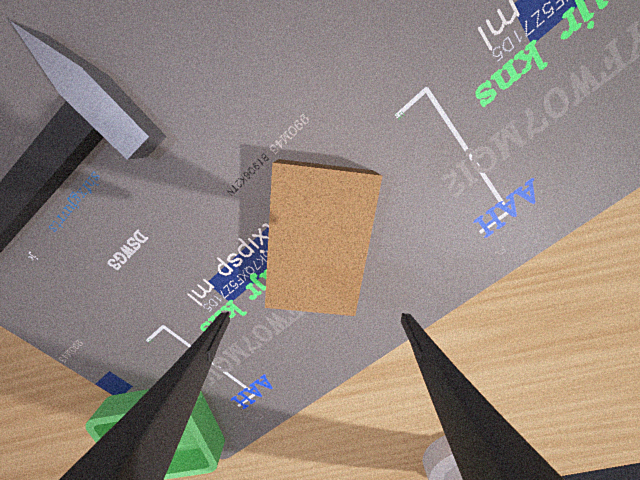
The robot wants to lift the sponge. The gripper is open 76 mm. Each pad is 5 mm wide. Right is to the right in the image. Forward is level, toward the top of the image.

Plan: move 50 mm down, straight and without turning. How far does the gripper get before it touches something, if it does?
All the way

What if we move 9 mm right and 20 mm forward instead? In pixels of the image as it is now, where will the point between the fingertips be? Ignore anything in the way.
(338, 277)

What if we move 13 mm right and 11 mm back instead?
(344, 337)

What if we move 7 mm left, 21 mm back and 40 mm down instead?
(304, 304)

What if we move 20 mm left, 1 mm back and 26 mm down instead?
(277, 288)
